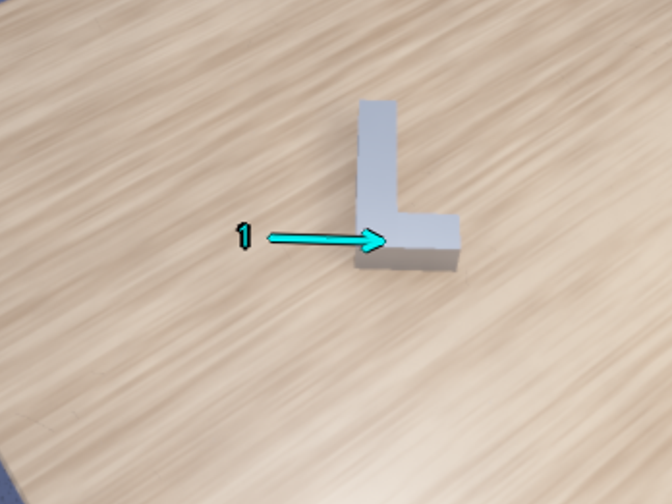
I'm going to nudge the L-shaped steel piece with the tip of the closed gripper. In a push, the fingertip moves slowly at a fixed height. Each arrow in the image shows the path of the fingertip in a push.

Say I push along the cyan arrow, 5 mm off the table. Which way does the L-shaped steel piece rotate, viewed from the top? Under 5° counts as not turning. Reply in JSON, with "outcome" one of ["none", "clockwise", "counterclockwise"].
{"outcome": "counterclockwise"}
